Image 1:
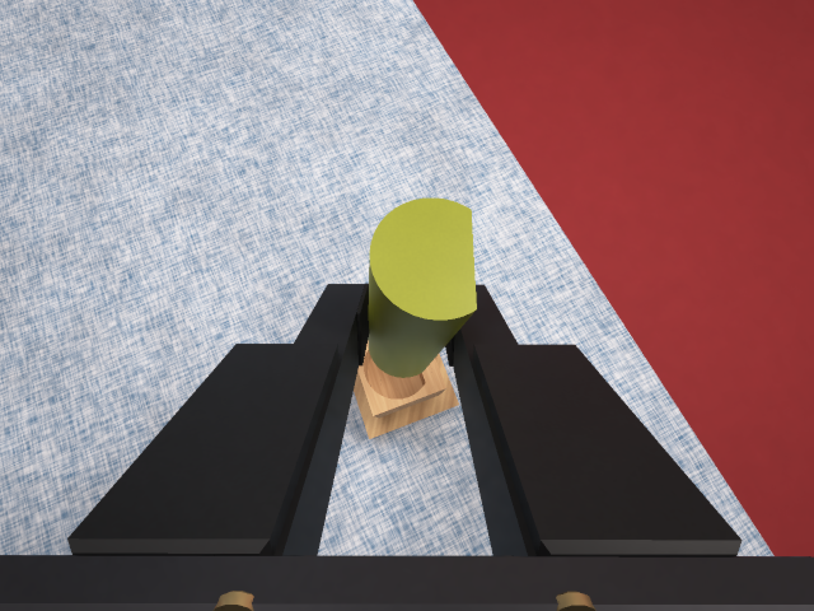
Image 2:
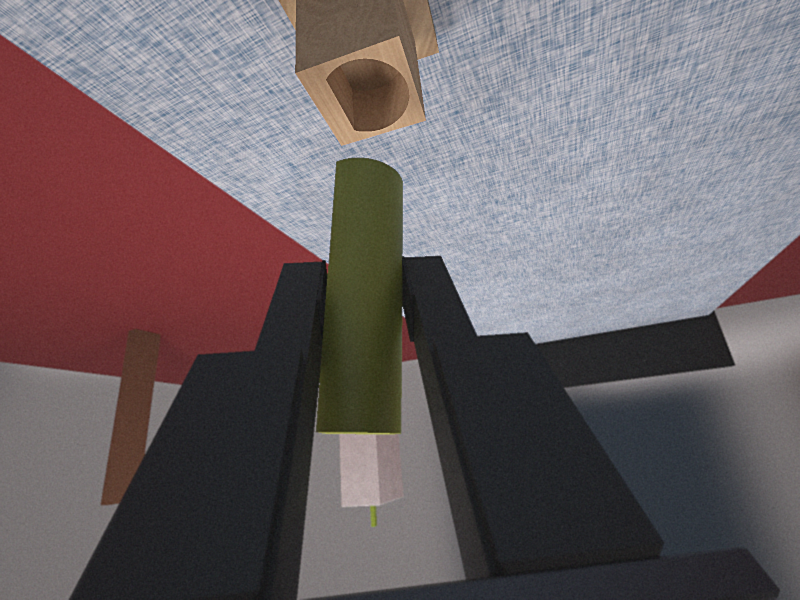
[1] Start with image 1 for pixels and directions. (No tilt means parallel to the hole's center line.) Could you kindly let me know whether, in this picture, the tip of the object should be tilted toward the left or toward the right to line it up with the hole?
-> The tip should be tilted toward the right.

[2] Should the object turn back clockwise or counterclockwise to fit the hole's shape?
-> counterclockwise

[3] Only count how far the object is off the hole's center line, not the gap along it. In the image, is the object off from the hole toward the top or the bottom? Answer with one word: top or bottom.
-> top

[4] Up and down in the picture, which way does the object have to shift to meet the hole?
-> Down

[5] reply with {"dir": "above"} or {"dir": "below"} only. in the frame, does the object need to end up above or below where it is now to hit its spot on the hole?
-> {"dir": "below"}

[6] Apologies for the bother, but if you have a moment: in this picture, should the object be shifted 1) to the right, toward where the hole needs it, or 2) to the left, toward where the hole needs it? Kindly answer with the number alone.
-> 2

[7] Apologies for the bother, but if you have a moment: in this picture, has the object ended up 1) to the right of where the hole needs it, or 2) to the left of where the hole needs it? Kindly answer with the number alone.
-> 1
